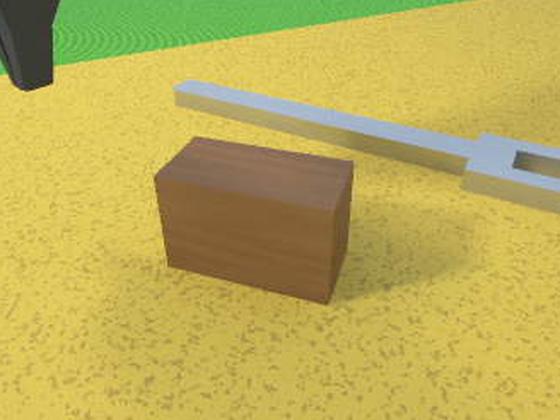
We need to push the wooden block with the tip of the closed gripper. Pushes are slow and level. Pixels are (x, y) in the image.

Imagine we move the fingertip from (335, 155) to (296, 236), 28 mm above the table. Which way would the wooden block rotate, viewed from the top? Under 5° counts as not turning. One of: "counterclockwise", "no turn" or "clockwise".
clockwise
